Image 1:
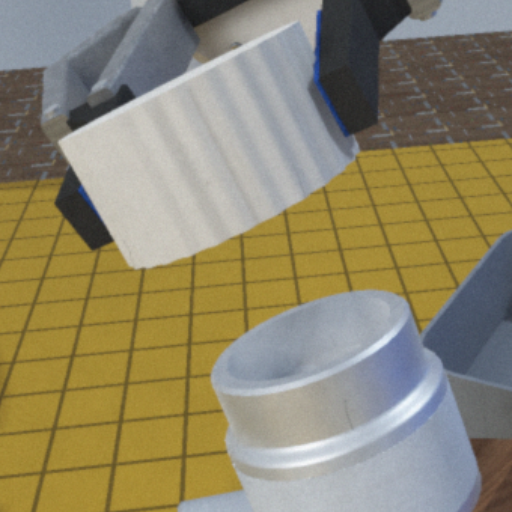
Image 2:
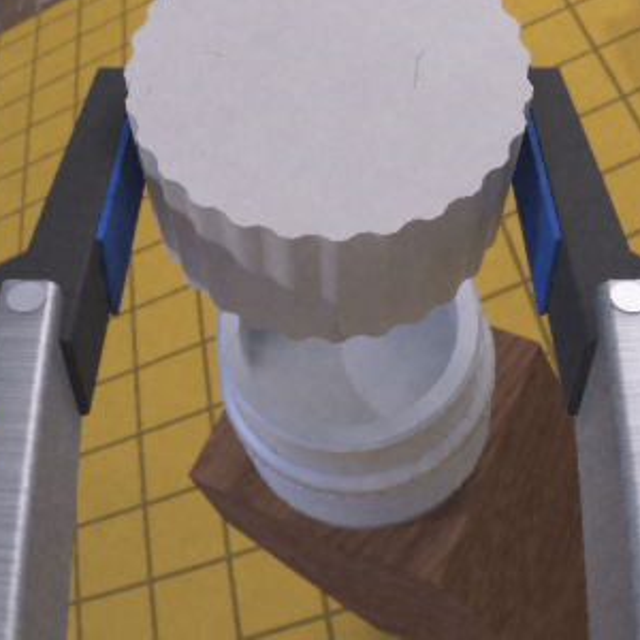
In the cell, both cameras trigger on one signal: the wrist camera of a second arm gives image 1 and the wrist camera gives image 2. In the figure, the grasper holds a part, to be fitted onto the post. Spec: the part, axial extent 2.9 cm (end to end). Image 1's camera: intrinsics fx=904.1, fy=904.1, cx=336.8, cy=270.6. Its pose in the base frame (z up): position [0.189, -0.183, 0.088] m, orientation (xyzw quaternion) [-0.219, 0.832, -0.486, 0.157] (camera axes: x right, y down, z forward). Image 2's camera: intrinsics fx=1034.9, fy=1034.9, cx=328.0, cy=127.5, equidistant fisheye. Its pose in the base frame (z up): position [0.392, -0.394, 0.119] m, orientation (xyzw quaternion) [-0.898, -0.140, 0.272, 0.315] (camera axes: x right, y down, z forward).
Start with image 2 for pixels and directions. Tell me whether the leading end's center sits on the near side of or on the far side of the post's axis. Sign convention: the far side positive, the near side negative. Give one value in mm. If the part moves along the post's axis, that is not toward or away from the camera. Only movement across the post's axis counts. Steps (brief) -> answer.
Image 2: leading end at (328,182), post at (347,321)
Image 1: leading end at (243,203), post at (307,336)
Let g be the gap along the axis, d the offset away from image 2's camera, and s the offset to the right in image 2
s ≈ 1.4 mm
In image 2 it looks 21.7 mm out along the axis: 0.43 g + 0.9 d - 0.01 s = 21.7
In image 1 it looks 31.2 mm out along the axis: 0.94 g - 0.34 d + 0.05 s = 31.2
Solving: g = 35.7 mm, d = 7.1 mm
Answer: 7.1
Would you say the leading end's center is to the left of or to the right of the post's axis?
right
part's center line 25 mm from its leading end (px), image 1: (187,96)
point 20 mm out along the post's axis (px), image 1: (277,258)
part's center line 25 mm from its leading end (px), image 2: (328,80)
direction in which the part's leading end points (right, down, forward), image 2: [0.00, 0.60, 0.80]
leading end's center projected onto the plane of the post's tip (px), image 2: (348,286)
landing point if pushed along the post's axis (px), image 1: (301,349)
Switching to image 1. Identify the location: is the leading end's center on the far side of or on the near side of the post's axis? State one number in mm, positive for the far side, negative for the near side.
-6.9
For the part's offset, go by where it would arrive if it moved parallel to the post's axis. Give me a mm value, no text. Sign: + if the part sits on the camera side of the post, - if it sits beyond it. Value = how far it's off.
6.9
